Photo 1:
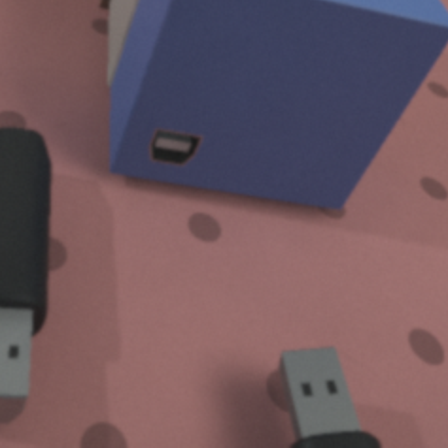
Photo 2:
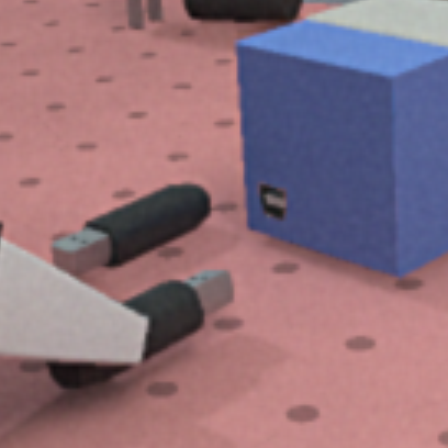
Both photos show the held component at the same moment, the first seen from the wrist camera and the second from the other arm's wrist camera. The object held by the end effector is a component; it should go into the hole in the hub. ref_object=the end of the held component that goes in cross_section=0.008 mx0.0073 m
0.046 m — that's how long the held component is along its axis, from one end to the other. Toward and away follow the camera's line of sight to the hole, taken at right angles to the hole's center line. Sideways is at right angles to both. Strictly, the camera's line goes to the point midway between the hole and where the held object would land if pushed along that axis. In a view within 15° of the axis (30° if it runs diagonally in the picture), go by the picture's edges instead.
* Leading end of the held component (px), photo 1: (304, 360)
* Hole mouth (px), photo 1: (173, 148)
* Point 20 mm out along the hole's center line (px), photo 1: (181, 239)
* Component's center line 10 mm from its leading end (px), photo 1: (324, 434)
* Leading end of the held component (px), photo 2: (221, 285)
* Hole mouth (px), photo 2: (273, 202)
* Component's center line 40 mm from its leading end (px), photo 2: (84, 356)
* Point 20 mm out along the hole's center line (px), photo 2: (213, 228)
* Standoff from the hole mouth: 36 mm
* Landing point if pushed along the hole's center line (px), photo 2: (332, 232)
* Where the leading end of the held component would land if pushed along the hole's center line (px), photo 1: (262, 174)
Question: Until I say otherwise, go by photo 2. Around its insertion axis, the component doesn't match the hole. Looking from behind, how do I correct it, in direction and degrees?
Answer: Clockwise by 16°
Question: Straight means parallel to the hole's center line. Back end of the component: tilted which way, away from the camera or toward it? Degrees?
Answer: Toward the camera, 2°
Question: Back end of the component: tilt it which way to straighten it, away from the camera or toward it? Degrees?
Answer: Away from the camera, 2°
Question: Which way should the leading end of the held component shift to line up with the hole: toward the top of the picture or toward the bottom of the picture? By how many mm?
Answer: Up, 12 mm
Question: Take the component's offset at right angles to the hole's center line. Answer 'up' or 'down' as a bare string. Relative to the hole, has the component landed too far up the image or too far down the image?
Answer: down
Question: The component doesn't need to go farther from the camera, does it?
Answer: Yes, it does.
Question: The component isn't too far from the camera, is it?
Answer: No, it isn't.
